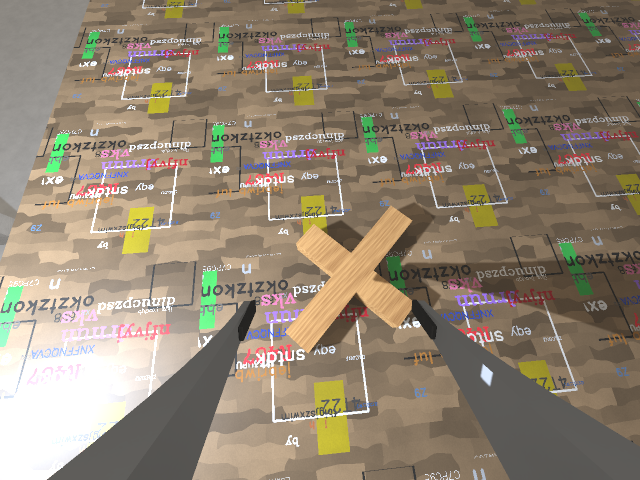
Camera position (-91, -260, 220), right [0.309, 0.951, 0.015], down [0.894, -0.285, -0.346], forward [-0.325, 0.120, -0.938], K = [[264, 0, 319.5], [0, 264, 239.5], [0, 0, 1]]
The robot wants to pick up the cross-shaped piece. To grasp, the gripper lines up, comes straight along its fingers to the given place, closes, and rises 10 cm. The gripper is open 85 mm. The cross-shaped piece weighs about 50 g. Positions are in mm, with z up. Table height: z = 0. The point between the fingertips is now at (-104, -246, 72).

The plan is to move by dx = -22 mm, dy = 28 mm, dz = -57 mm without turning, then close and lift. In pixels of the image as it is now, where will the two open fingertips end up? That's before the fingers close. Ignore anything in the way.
(300, 275) and (407, 275)

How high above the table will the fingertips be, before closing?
15 mm

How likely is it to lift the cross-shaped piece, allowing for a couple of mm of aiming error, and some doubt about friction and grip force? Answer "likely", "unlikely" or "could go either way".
could go either way

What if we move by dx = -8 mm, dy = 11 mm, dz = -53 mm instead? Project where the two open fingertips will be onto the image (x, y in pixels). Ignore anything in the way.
(283, 298) and (396, 298)

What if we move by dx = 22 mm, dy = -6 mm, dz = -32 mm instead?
(265, 348) and (400, 347)

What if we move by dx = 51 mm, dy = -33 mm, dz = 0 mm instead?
(212, 434) and (394, 431)

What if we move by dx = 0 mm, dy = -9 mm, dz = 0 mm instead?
(239, 311) and (396, 310)

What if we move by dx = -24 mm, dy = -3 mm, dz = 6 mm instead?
(237, 263) and (391, 262)

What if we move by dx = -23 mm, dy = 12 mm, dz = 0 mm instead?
(267, 259) and (413, 259)

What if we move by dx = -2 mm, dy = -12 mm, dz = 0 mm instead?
(233, 309) and (390, 308)

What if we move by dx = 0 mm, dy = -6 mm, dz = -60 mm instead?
(265, 317) and (377, 316)
